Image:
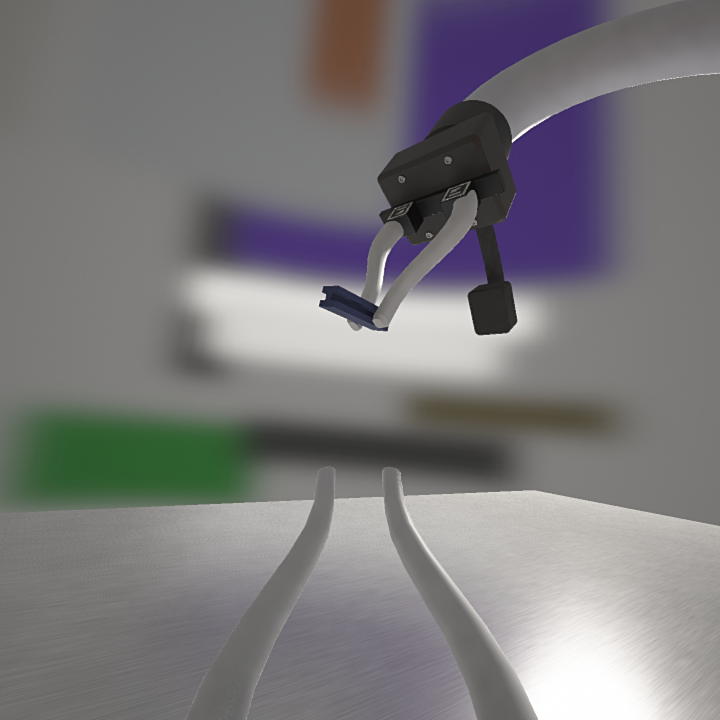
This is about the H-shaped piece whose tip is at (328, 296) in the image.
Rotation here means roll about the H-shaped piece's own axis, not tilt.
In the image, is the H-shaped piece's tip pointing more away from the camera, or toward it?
Toward

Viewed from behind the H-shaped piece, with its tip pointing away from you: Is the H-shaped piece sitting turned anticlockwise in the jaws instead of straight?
Yes
